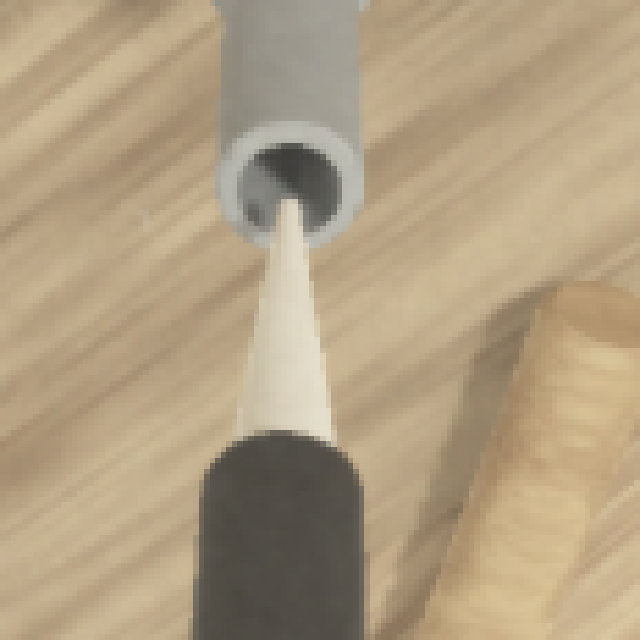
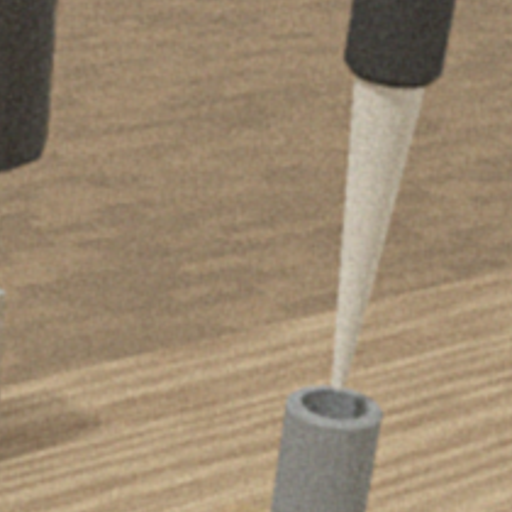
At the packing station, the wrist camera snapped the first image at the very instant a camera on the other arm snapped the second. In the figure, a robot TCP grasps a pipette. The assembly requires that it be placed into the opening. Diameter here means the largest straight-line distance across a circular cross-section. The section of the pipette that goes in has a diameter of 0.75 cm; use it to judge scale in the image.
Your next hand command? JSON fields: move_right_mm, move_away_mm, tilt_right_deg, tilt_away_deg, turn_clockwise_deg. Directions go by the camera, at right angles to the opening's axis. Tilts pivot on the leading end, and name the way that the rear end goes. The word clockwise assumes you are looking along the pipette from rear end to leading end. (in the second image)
{"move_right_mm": 0.0, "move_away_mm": -0.1, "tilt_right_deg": -1, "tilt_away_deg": 2, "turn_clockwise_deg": 0}
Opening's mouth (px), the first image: (289, 190)
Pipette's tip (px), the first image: (289, 207)
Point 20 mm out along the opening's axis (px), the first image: (289, 345)
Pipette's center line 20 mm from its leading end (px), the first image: (285, 356)
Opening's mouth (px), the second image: (334, 404)
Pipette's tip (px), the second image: (338, 386)
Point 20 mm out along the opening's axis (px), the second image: (361, 235)
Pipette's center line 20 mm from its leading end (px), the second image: (367, 217)
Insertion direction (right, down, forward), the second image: [-0.11, 0.83, 0.55]
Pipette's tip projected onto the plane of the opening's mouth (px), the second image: (335, 404)
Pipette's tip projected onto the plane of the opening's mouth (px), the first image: (289, 191)
